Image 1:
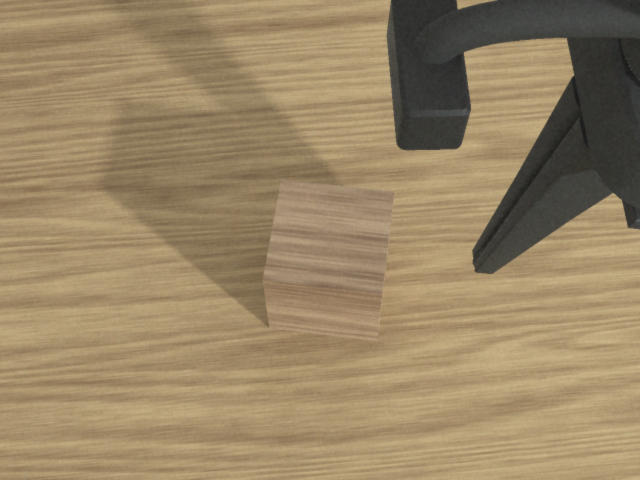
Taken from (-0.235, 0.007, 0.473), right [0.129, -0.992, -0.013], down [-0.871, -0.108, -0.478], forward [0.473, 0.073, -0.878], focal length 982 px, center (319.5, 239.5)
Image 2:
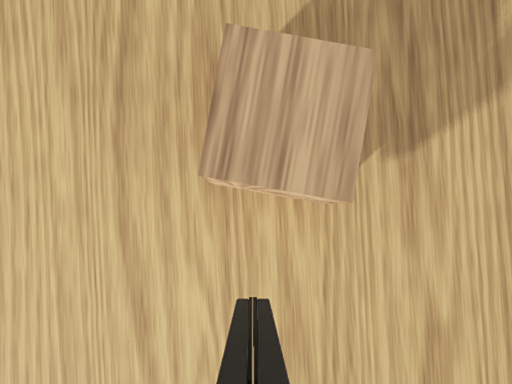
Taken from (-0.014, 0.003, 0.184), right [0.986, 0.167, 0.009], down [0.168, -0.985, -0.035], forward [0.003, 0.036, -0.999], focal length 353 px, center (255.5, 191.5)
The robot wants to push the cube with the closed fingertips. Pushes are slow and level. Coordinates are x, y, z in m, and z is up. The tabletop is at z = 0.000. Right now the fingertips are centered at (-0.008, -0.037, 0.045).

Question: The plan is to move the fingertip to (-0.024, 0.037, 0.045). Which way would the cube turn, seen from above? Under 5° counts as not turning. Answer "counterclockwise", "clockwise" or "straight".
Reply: clockwise
